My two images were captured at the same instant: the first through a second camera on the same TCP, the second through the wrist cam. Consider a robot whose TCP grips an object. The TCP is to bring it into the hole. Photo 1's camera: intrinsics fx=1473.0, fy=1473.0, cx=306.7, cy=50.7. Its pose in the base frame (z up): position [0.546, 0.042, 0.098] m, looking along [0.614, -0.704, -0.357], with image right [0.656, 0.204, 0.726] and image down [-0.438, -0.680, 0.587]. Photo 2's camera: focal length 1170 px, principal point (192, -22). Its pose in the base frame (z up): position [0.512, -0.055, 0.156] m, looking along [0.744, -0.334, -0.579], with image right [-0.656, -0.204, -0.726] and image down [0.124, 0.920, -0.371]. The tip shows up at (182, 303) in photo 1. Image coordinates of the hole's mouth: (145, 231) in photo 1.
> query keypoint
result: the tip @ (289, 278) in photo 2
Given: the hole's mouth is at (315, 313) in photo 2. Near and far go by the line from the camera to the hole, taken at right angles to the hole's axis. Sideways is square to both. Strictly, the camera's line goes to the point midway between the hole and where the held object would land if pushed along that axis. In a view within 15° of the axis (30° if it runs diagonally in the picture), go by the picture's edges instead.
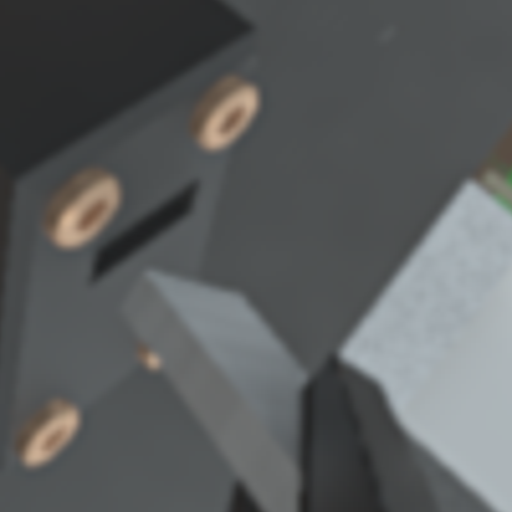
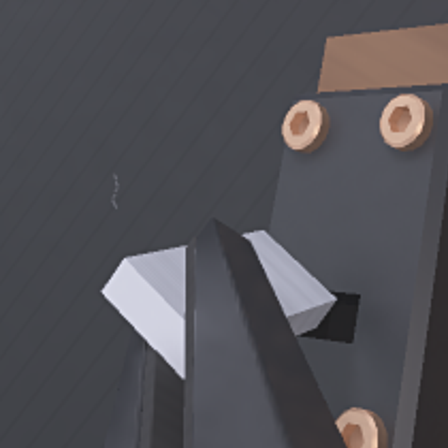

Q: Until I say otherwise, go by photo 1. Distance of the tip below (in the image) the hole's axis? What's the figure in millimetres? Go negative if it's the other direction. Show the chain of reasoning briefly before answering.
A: Tip at (182, 303), hole at (145, 231)
Gap along the axis ≈ 6.7 mm
Pushed straight in, it lands at (132, 256)
Its miss has a component of 27.8 px down in the image
Scale that way ≈ 10.9 px/mm
Offset = 27.8 / 10.9 = 2.6 mm
So: 2.6

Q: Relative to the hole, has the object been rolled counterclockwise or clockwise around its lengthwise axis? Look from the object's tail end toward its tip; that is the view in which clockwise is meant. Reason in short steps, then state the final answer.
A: Across its tip, its midline runs from (169, 322) to (194, 283)
Matched to the hole, that would run from (183, 321) to (181, 284)
So it's rolled about 37° clockwise
So: Clockwise

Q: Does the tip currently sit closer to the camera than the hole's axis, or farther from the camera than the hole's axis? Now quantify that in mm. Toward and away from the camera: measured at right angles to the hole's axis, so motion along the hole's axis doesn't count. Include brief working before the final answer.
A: Photo 1: tip at (182, 303), hole at (145, 231)
Photo 2: tip at (289, 278), hole at (315, 313)
Let g be the gap along the axis, d the offset away from photo 1's camera, and s the offset downward in photo 1
s ≈ 2.5 mm
In photo 1 it looks 6.9 mm out along the axis: 0.93 g + 0.36 d = 6.9
In photo 2 it looks -3.0 mm across the axis (down is positive): -0.79 d - 0.61 s = -3.0
Solving: g = 6.7 mm, d = 1.9 mm
So: Farther, 1.9 mm

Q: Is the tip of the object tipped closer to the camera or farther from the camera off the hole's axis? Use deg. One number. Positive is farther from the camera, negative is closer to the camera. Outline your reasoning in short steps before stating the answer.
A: If it were straight, the object would be seen about 72° from end-on
It's seen about 47° from end-on
Its tail end leans 72 - 47 = 25° closer to the camera, so its tip points farther from the camera
So: 25
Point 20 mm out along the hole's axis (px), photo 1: (302, 374)
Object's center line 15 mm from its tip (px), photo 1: (262, 406)
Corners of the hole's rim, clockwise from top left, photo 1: (95, 250), (200, 176), (191, 213), (89, 287)
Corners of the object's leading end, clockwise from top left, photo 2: (263, 230), (336, 299), (315, 327), (243, 258)
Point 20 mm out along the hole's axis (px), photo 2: (195, 277)
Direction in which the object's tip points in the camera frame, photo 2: [0.51, 0.09, 0.85]
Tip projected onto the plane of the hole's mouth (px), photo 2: (326, 290)

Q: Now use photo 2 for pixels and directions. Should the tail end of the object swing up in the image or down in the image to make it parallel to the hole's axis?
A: Up

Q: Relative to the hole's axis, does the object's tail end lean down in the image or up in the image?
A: Down

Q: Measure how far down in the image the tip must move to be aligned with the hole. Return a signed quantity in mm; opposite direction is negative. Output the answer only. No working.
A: 3.0

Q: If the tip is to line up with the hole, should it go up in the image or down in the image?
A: Down
